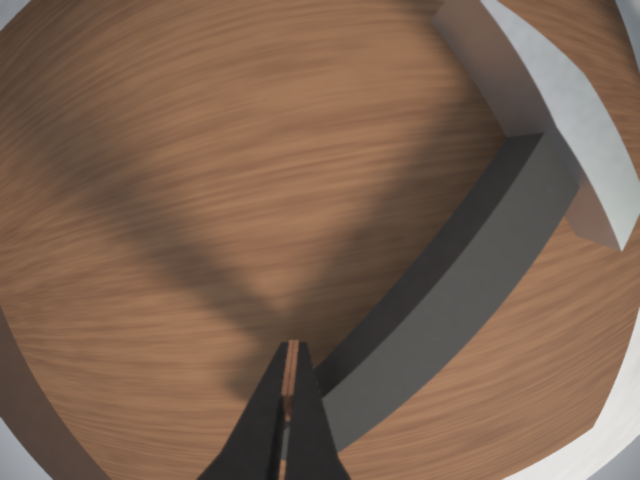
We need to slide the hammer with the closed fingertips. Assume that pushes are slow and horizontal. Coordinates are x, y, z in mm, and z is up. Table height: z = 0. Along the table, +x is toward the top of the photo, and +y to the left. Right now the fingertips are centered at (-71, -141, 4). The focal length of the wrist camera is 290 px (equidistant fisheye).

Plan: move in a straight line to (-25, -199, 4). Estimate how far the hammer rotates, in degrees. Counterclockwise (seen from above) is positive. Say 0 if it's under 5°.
13
